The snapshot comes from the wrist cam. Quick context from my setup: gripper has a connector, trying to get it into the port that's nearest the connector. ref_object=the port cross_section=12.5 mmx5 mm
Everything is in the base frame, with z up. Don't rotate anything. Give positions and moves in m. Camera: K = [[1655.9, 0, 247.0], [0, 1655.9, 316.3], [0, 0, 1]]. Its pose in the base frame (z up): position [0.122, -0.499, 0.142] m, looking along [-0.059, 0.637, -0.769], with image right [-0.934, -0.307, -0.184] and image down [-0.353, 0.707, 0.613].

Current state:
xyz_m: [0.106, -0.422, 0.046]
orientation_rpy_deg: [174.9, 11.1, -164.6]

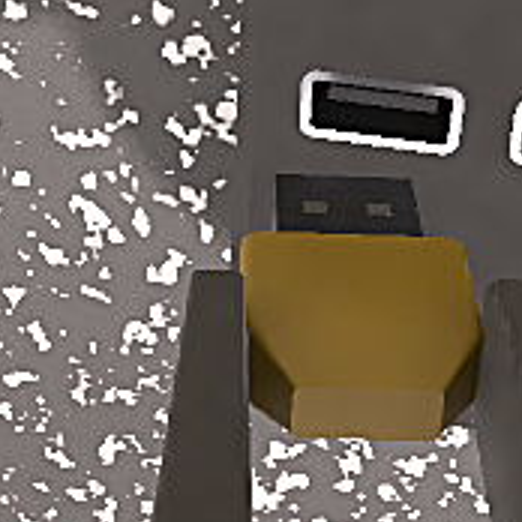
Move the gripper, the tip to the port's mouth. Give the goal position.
[0.105, -0.426, 0.038]
